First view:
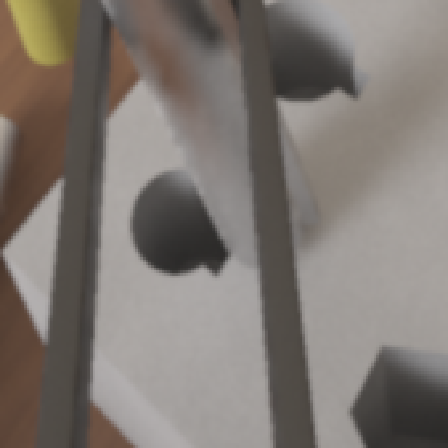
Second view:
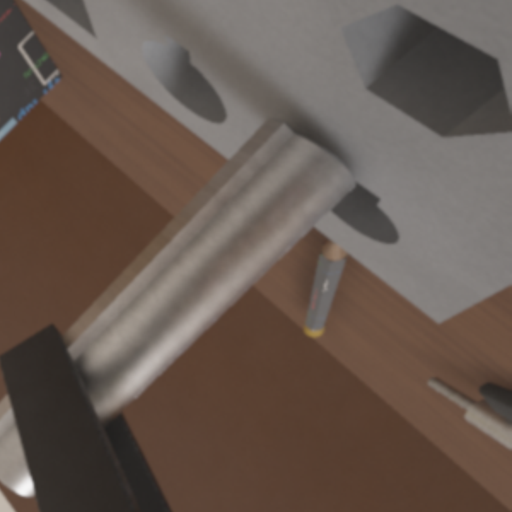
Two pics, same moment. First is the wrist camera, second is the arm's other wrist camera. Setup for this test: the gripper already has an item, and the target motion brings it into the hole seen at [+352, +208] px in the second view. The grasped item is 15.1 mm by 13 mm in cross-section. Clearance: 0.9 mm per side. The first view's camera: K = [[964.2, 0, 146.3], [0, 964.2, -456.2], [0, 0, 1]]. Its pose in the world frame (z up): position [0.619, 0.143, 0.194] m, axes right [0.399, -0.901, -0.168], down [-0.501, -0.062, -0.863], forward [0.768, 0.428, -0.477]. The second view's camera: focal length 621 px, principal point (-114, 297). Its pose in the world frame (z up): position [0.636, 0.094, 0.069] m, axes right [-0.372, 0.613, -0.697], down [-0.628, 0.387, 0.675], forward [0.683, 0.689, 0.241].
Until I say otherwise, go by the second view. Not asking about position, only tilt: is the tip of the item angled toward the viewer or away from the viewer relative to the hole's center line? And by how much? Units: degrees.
6° toward
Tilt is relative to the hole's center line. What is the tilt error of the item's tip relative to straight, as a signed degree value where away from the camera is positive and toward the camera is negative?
-6°
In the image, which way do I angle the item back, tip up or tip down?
Tip down
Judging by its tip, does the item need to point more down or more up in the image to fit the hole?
down
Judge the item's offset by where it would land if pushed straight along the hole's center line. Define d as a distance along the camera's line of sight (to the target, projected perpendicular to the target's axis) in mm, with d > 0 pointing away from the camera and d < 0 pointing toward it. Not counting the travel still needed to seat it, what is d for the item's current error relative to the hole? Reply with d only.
-9.7
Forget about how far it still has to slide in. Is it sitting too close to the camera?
Yes
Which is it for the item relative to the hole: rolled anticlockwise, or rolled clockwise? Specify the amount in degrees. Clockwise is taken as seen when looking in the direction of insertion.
40° anticlockwise
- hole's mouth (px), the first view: (177, 219)
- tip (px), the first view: (263, 221)
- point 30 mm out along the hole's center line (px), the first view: (144, 104)
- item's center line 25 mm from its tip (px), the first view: (219, 125)
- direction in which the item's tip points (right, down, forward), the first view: [0.30, 0.84, 0.45]
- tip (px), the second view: (314, 155)
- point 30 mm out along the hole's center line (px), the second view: (188, 340)
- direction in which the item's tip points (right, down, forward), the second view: [0.60, -0.74, -0.30]
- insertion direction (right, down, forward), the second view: [0.70, -0.68, -0.24]
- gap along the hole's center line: 1.0 mm
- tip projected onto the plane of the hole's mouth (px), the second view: (320, 150)
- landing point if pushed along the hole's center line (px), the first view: (263, 224)
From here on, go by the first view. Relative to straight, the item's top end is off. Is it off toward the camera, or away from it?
away
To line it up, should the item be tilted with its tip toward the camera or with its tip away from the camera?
Tilt it 3° with its tip away from the camera.
